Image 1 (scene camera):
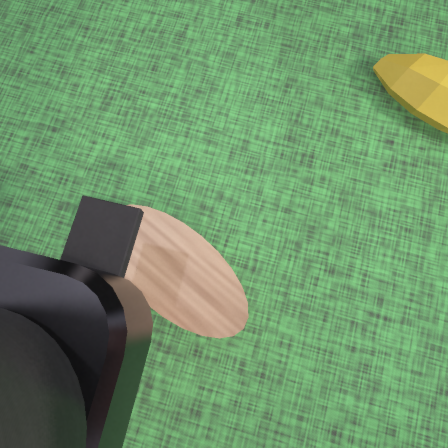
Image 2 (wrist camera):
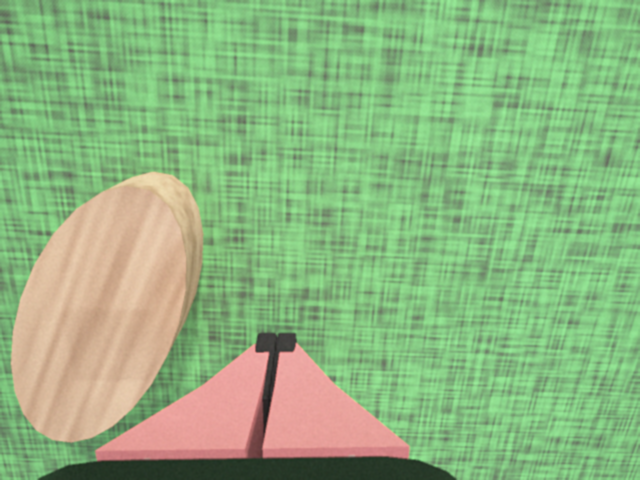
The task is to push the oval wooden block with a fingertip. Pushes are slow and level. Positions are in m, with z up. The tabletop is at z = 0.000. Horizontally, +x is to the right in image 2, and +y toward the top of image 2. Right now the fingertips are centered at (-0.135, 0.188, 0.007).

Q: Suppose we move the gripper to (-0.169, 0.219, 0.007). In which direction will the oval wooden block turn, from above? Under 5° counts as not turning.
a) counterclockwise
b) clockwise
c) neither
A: a

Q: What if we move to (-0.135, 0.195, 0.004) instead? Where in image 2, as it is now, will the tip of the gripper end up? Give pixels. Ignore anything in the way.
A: (277, 332)
